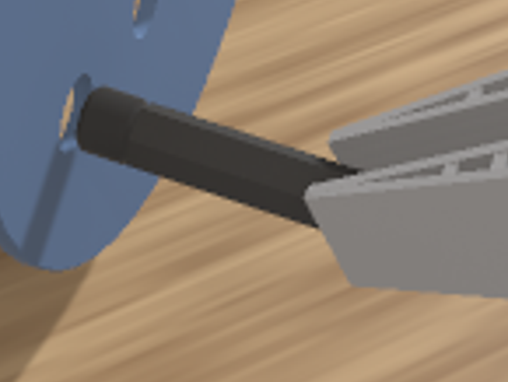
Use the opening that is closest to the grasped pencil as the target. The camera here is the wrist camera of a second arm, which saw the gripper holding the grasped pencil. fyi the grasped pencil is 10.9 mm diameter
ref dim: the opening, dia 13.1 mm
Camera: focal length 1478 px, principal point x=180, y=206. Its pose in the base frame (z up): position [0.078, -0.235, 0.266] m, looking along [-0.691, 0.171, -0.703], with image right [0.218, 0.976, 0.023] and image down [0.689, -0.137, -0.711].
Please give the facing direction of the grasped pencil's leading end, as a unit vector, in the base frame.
[-0.55, -0.83, 0.06]
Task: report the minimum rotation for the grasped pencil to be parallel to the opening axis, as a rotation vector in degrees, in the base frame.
[3, -2, 2]
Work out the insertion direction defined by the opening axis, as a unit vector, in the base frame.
[-0.53, -0.85, 0.00]
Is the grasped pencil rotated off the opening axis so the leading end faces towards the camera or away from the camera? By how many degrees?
towards, 1°
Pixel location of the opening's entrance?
x=76, y=114
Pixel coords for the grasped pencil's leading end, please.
x=87, y=116
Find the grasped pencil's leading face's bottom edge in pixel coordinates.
x=78, y=143
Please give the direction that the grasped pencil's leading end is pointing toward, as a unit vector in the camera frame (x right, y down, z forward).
[-0.93, -0.31, 0.20]
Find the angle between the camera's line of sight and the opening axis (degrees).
72°
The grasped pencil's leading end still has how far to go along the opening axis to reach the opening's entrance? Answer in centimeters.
0.15 cm
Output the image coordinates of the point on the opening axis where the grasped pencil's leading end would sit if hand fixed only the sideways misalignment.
x=85, y=116
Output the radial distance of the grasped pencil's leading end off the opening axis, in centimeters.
0.07 cm
